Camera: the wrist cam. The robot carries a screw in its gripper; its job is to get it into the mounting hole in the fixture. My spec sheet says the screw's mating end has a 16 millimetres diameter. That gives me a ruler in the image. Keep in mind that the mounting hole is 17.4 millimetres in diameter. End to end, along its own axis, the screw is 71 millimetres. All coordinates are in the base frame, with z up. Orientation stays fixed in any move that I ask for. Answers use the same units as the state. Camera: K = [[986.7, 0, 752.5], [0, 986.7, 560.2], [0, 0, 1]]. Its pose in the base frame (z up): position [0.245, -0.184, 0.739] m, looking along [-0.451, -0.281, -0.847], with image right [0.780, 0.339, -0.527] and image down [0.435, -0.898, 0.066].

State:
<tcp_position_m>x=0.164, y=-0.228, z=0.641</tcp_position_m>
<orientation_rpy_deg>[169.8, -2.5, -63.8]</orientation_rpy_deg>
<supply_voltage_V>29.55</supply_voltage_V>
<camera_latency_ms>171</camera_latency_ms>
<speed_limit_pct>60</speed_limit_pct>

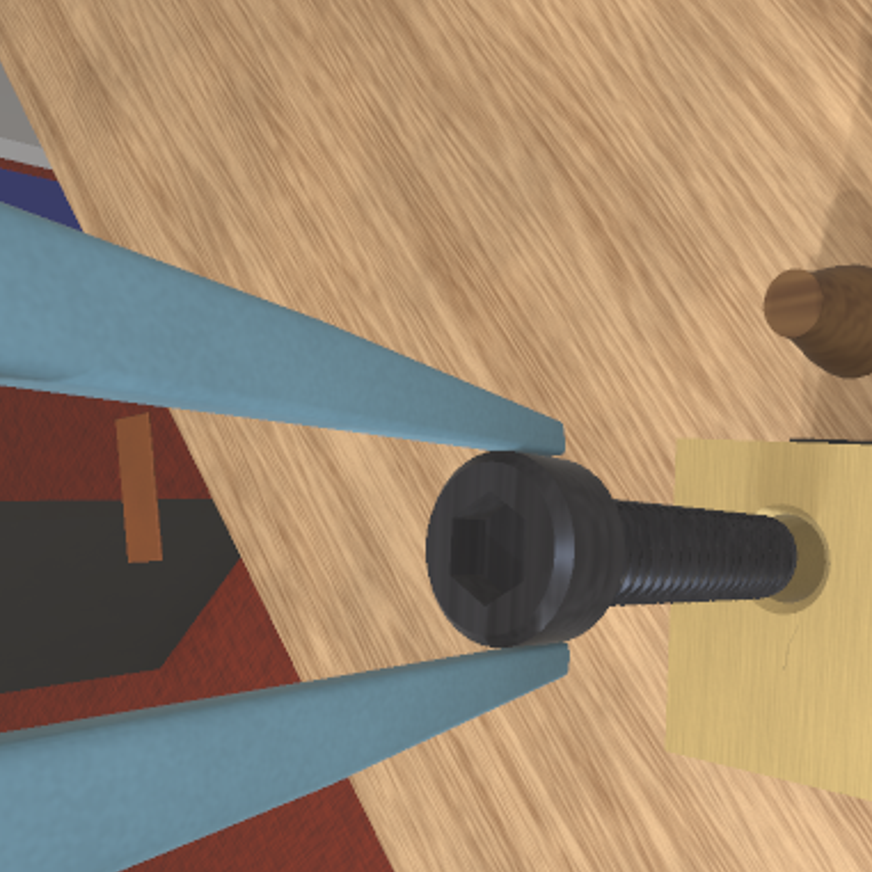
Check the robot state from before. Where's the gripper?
x=0.164, y=-0.228, z=0.641
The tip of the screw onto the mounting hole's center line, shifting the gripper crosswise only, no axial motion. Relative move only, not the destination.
x=0.000, y=-0.001, z=0.000
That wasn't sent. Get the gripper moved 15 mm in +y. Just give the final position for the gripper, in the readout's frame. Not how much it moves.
x=0.164, y=-0.213, z=0.641
